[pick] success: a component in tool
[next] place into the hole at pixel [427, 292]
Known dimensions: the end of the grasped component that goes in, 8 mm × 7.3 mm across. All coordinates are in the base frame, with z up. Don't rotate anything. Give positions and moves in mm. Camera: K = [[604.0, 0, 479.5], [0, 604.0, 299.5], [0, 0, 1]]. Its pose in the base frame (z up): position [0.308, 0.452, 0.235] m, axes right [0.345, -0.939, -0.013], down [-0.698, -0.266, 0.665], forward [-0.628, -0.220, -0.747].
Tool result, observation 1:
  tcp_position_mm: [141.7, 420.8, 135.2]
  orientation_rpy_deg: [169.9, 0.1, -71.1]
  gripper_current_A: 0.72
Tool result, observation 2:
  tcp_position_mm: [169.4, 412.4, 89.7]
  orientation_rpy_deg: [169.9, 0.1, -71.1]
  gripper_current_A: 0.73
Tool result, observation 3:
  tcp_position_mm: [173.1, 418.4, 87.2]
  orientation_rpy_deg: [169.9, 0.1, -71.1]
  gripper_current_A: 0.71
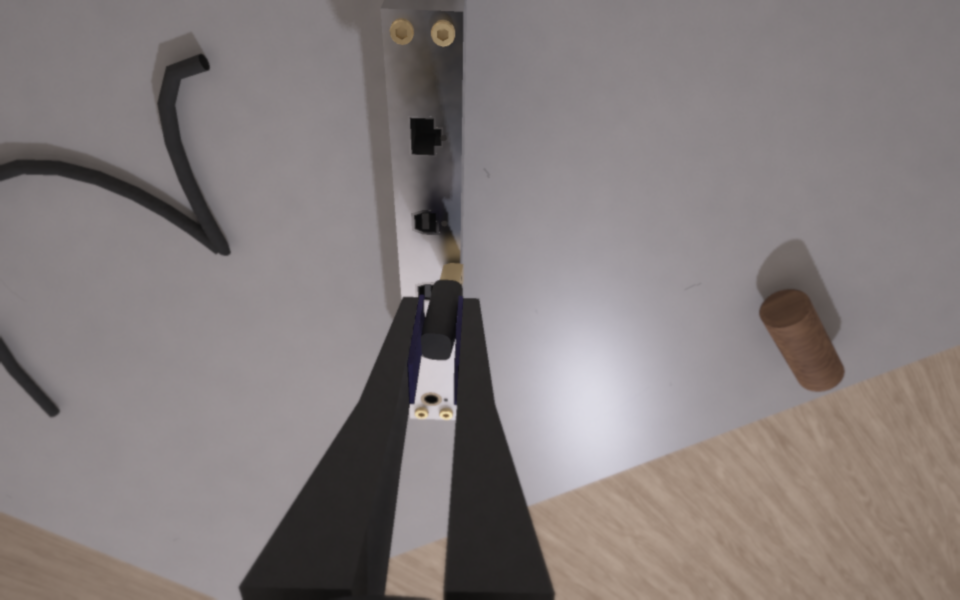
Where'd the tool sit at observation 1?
[141.7, 420.8, 135.2]
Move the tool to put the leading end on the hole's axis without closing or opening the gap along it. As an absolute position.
[158.9, 424.0, 87.2]
